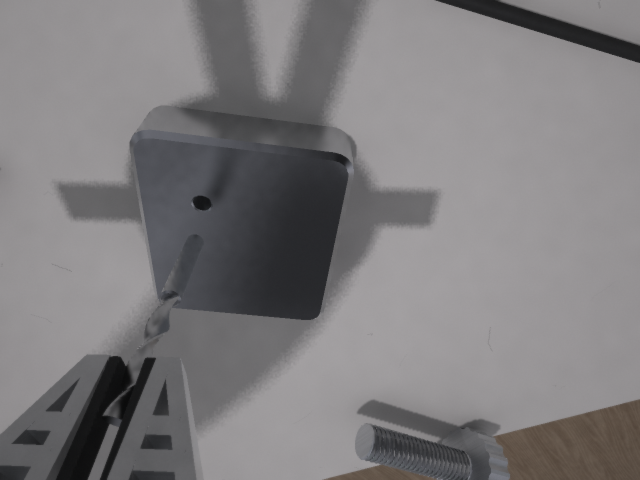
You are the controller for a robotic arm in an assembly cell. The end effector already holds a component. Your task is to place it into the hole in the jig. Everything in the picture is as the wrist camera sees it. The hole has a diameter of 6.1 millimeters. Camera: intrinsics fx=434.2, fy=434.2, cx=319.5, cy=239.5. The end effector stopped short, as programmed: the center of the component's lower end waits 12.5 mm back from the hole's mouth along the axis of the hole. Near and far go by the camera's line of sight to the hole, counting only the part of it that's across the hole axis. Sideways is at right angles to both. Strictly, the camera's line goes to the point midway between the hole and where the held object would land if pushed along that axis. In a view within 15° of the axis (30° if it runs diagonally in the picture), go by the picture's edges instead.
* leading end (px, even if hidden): [195, 240]
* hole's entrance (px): [201, 204]
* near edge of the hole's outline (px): [204, 197]
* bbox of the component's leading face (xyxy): [188, 235, 202, 246]
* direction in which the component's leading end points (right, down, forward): [-0.02, -0.51, 0.86]
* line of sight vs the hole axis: 39°
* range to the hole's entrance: 15.1 cm
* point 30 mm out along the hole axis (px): [179, 267]
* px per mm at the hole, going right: 3.1
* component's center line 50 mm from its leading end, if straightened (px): [147, 381]
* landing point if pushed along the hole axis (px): [203, 217]
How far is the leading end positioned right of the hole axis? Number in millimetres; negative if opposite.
2.0
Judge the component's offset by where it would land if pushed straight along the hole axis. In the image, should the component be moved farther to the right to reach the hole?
No
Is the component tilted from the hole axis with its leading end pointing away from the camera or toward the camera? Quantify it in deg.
away, 10°
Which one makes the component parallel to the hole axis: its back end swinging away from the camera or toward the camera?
away
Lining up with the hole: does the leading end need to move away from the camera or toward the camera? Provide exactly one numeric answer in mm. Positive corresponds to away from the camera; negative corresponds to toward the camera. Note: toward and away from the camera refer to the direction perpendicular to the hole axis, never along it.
-5.1
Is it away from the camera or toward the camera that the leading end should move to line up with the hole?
toward
